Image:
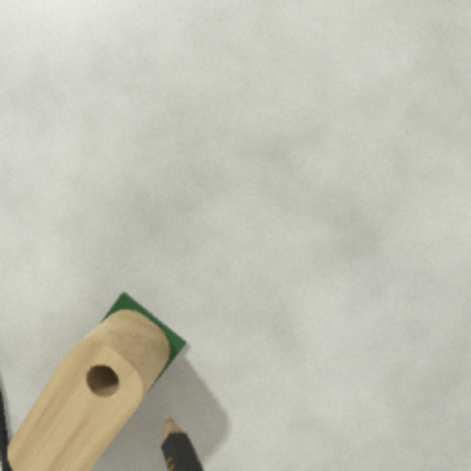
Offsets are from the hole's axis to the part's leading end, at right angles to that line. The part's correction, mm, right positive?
-32.3 mm
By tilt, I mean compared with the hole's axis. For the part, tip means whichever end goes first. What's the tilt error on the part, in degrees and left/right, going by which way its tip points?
21° left
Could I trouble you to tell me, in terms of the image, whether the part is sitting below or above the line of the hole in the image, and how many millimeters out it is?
Above, 4.0 mm
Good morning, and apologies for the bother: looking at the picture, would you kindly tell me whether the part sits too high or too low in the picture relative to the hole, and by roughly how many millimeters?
Too high, by 4.0 mm
